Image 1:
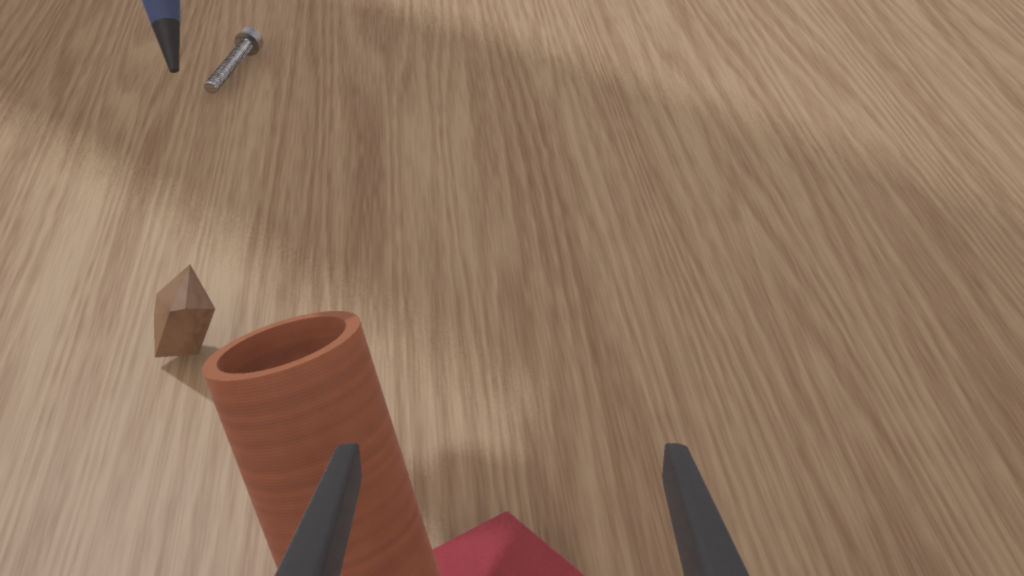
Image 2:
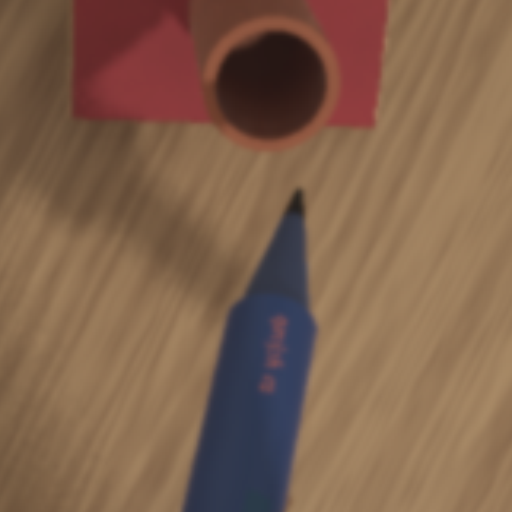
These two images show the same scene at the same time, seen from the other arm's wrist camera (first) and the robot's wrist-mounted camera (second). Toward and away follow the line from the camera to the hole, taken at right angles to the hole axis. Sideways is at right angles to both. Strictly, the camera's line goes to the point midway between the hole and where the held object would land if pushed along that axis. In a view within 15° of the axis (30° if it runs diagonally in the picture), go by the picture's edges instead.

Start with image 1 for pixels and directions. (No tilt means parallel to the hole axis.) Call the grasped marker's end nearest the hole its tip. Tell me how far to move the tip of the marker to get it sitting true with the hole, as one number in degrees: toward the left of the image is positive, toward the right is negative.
-8°
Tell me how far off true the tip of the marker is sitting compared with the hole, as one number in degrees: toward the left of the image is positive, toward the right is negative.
8°
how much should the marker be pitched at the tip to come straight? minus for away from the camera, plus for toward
-26°
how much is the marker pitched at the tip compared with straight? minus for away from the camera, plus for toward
+26°
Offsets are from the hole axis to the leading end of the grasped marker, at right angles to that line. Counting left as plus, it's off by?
1.7 mm
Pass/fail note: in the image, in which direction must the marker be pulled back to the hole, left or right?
Right
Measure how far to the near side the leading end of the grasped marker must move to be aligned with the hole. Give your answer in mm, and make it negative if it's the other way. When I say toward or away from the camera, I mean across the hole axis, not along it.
4.8
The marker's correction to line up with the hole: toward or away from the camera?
Toward
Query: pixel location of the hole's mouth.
[282, 343]
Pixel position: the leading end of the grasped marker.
[174, 70]
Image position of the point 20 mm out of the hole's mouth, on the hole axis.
[239, 219]
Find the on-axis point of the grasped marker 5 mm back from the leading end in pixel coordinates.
[168, 38]
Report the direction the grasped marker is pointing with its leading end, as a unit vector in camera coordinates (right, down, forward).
[0.23, 0.96, -0.15]
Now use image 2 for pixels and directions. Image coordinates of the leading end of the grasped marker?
[299, 190]
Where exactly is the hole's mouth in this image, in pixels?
[271, 86]
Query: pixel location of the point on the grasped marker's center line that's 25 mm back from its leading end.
[275, 307]
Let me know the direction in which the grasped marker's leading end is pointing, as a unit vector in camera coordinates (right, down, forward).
[0.21, -0.77, 0.60]
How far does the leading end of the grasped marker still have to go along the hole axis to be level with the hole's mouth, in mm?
42.2 mm
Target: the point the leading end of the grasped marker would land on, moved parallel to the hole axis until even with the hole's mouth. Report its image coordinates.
[274, 113]
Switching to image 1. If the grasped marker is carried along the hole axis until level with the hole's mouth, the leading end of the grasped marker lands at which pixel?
[268, 338]
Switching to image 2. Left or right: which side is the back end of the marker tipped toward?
Left
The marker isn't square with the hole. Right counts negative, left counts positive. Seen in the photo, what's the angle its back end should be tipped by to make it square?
-20°
